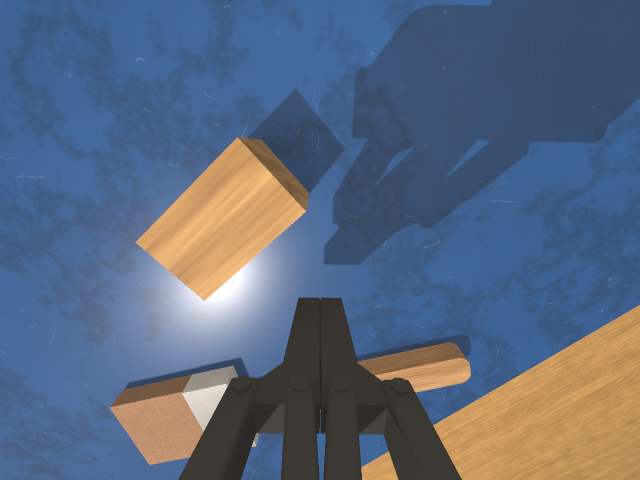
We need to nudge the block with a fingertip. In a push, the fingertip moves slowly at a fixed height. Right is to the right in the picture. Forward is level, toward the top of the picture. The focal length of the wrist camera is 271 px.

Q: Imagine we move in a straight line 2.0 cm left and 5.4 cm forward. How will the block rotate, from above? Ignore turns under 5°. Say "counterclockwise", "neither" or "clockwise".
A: counterclockwise

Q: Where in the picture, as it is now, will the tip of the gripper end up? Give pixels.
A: (264, 178)

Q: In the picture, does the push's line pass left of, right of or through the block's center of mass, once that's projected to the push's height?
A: Right of it

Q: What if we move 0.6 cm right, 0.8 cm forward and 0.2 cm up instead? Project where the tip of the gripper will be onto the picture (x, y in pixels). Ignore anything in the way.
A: (334, 294)

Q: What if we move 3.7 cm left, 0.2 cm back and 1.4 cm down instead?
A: (243, 295)

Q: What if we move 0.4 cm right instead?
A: (328, 308)

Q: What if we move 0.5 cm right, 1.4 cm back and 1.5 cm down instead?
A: (329, 315)
